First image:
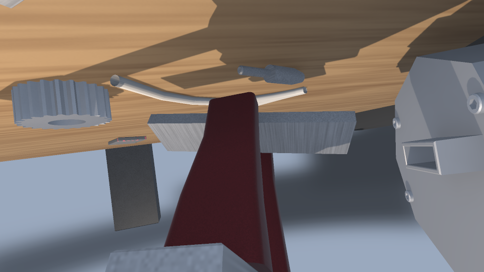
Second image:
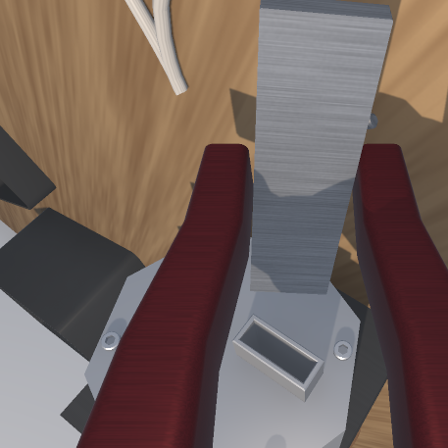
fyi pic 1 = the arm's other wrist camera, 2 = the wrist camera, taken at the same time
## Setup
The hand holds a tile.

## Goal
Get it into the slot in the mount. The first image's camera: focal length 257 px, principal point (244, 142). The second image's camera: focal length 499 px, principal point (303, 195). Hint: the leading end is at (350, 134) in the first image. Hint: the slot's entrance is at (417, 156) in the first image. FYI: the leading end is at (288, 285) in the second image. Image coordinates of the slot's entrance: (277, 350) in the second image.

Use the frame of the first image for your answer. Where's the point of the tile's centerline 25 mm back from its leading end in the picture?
(288, 133)
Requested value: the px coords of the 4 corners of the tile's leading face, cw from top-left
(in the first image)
(355, 110), (356, 122), (347, 154), (345, 143)
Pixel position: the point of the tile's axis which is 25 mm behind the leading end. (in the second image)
(295, 231)
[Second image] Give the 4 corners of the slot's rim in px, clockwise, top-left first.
(254, 319), (317, 361), (303, 383), (239, 339)
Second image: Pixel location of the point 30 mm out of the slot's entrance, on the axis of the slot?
(273, 312)
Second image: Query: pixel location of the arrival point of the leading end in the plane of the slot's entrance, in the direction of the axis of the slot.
(290, 313)
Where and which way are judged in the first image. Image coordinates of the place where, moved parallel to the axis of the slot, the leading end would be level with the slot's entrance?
(408, 125)
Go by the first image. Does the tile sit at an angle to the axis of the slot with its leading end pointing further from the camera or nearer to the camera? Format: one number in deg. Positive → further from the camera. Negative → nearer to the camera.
+1
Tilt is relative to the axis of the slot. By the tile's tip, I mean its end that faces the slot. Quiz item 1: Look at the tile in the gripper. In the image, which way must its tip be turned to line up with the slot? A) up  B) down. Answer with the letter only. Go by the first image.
A
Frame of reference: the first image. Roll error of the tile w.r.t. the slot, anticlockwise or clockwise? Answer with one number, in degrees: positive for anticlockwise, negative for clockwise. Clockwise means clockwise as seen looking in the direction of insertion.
+34
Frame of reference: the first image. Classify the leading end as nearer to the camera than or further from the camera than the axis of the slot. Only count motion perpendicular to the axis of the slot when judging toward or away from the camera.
Further
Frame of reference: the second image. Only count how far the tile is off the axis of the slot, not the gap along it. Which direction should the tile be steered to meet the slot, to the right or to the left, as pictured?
It should be steered to the left.
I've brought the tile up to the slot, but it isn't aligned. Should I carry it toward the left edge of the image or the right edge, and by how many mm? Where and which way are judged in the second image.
The left edge, 5 mm
